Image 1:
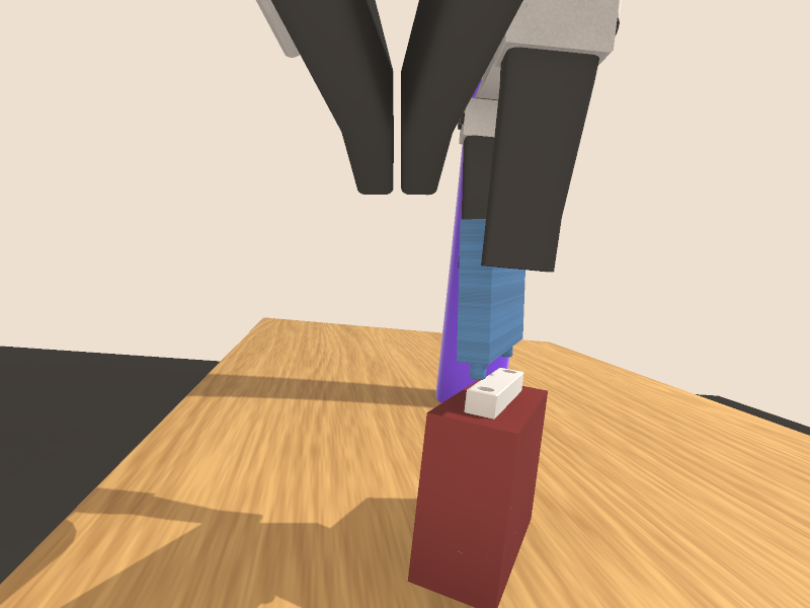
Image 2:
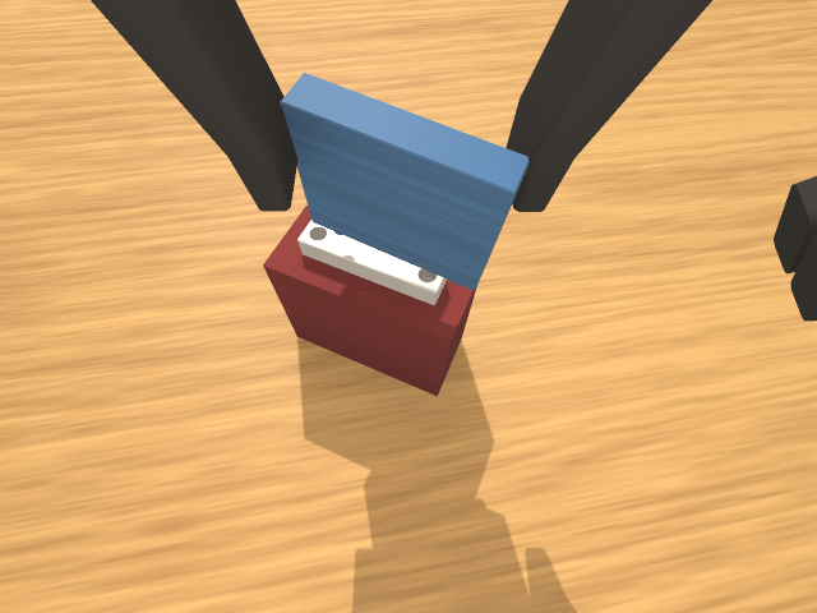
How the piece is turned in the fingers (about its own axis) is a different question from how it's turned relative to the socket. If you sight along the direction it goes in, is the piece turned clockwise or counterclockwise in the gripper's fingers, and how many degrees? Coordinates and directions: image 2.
Clockwise, 25 degrees
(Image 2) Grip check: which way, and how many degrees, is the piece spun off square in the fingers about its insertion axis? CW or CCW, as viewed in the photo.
CW 25°
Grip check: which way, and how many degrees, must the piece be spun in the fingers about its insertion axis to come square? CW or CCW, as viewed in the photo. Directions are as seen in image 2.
CCW 25°
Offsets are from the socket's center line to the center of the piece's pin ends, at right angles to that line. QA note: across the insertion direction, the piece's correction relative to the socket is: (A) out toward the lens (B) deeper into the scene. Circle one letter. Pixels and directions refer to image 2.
B
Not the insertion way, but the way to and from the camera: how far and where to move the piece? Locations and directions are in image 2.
5.5 mm farther from the camera
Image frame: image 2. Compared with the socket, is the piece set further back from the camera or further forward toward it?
Further forward
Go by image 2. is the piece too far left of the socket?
no
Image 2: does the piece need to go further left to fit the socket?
yes
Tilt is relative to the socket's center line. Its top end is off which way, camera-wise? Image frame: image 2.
Toward the camera.
